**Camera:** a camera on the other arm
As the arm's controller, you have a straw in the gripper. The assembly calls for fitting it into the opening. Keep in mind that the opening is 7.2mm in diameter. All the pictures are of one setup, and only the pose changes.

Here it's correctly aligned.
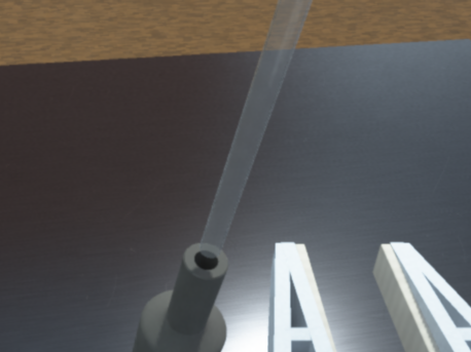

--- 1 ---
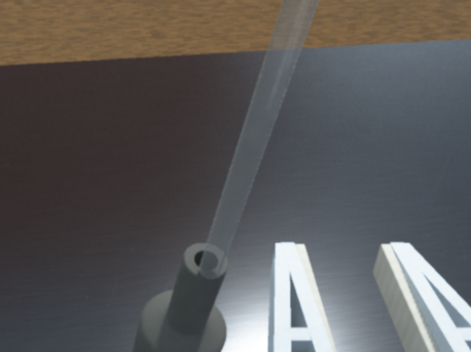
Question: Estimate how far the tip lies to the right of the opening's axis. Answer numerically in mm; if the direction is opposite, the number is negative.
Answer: 1.8
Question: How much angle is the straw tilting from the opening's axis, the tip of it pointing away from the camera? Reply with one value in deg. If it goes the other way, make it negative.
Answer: 1
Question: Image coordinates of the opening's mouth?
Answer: (206, 260)

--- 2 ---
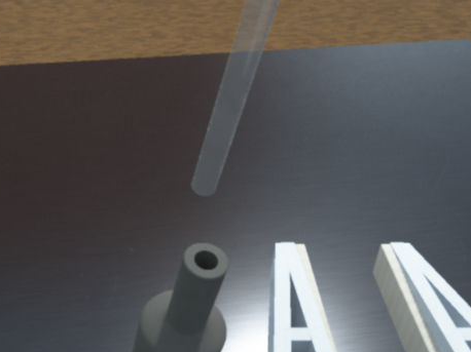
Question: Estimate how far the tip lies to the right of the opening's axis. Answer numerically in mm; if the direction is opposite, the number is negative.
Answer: -6.7
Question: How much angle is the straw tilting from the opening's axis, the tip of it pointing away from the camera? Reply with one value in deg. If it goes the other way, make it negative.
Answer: 0
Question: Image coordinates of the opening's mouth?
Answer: (206, 260)

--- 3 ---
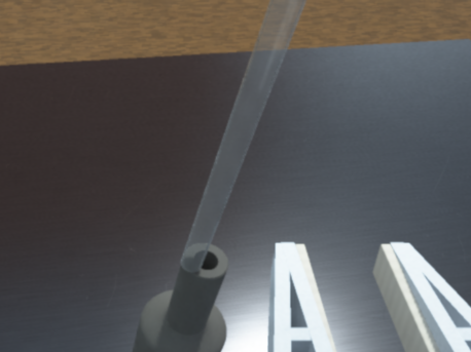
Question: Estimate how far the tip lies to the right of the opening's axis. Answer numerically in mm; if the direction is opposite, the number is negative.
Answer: -3.8
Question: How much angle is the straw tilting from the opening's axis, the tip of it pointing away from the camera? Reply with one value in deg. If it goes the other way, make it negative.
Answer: 2
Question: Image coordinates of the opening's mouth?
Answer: (206, 260)
